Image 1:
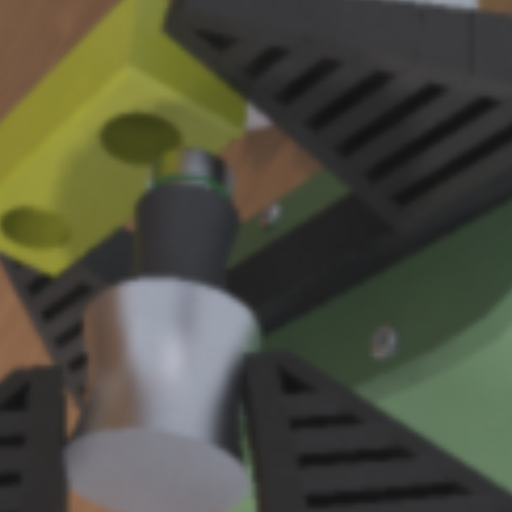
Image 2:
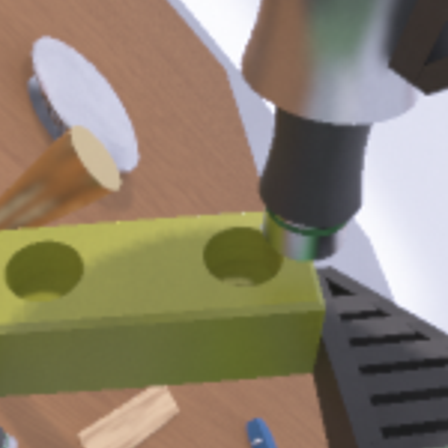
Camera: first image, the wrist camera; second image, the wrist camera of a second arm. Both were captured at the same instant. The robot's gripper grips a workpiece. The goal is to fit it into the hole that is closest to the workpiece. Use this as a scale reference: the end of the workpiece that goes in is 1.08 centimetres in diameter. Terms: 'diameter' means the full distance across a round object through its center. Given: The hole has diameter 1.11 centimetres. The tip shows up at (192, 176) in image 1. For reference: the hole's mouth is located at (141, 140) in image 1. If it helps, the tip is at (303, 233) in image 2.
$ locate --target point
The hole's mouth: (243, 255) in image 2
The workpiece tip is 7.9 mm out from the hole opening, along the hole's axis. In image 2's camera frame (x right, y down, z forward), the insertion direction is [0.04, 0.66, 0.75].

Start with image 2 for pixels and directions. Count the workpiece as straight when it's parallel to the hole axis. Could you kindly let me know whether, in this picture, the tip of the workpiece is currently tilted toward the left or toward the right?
The tip is tilted toward the left.
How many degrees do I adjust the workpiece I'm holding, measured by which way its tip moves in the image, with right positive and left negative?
2°
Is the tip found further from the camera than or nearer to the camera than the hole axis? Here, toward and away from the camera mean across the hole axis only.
Nearer
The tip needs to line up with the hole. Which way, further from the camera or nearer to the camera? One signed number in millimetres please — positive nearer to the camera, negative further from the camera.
-2.3
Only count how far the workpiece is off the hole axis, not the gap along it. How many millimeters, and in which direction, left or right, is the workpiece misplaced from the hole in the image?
7.6 mm, right
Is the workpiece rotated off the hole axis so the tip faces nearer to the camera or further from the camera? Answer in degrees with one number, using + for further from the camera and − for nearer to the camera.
-4
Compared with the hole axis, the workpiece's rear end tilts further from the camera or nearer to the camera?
Further
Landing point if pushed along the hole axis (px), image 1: (197, 128)
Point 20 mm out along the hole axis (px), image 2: (250, 143)
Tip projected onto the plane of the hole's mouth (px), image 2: (297, 274)
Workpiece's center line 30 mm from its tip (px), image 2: (338, 22)
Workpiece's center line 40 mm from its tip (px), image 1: (155, 460)
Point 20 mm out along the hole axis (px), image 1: (124, 266)
